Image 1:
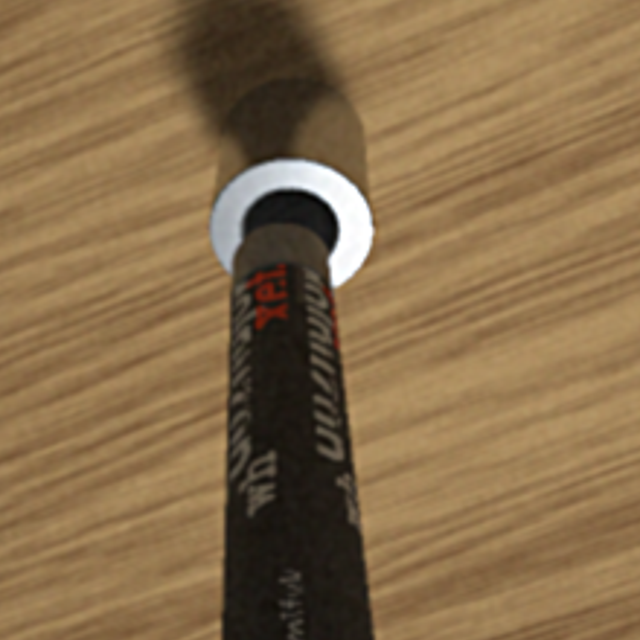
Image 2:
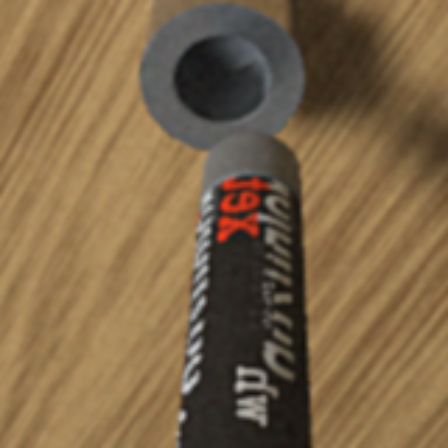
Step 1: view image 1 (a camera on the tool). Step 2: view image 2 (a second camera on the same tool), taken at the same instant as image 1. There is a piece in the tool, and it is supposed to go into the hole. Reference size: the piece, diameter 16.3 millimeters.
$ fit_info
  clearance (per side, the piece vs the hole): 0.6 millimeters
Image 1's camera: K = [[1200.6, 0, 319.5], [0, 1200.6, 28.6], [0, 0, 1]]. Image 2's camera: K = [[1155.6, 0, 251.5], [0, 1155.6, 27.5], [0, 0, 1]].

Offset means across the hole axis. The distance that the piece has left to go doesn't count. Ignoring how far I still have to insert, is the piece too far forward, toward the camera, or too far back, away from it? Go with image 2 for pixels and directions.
It's too far back.
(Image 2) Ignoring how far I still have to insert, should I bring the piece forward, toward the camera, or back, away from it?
I should bring it forward.
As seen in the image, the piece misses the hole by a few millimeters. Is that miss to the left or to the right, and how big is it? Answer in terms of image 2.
To the right, 5.5 mm
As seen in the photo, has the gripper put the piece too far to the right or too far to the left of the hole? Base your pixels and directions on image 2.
It has put it too far to the right.
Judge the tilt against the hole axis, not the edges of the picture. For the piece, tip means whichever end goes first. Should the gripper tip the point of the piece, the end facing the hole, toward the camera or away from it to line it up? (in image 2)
Away from it
